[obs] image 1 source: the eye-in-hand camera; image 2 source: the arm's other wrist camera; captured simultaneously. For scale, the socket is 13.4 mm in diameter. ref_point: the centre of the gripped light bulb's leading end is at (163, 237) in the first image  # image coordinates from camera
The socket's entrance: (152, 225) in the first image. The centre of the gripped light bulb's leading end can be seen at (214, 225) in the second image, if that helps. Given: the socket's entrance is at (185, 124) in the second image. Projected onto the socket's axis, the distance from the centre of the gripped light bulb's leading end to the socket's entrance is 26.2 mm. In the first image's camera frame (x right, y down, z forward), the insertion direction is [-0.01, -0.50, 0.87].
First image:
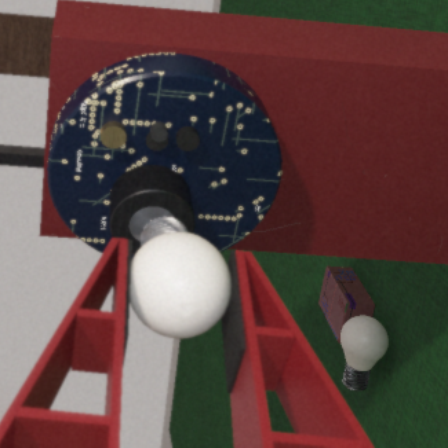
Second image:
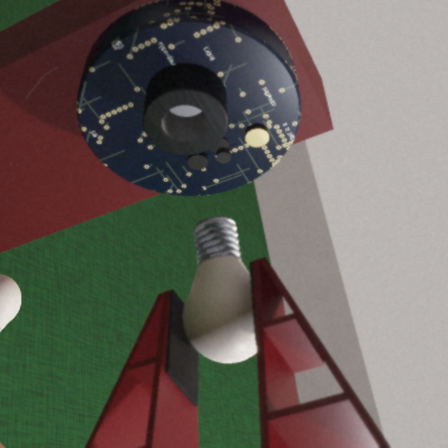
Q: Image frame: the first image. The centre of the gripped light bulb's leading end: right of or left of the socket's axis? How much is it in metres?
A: Right, 0.0027 m
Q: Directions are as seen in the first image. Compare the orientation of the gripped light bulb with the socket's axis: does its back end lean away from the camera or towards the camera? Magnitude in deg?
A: Towards, 16°
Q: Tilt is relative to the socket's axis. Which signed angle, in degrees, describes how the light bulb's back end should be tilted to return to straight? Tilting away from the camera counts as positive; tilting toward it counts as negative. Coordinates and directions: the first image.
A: +16°
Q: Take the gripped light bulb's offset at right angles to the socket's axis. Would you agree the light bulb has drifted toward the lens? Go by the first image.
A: Yes
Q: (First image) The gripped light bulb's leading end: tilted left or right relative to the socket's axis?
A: Left
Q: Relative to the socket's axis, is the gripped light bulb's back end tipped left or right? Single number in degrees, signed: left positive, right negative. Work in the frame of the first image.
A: -4
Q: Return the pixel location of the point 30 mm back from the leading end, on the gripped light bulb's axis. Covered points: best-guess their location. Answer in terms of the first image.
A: (181, 293)
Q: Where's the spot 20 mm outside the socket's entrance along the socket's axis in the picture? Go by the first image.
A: (156, 272)
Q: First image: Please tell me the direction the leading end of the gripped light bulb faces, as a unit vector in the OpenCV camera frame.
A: [-0.06, -0.23, 0.97]
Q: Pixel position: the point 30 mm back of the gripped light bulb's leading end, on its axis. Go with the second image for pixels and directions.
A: (229, 333)
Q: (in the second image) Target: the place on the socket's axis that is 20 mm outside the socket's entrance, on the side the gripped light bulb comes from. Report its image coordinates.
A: (183, 171)
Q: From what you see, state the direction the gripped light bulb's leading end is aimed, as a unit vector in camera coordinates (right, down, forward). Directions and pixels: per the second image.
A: [-0.08, -0.84, 0.53]
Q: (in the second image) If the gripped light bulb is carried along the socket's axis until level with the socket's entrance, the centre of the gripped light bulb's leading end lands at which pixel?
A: (213, 161)
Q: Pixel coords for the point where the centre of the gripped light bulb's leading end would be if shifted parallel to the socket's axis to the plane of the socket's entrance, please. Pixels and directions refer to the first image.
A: (157, 177)
